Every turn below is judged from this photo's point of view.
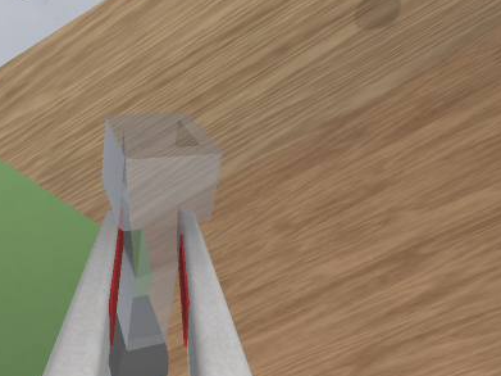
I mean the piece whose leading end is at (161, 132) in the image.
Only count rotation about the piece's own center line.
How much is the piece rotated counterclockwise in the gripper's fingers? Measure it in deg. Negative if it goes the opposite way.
18
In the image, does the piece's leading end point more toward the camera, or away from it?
toward
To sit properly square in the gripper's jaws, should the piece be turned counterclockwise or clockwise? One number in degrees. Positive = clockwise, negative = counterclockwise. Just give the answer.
18
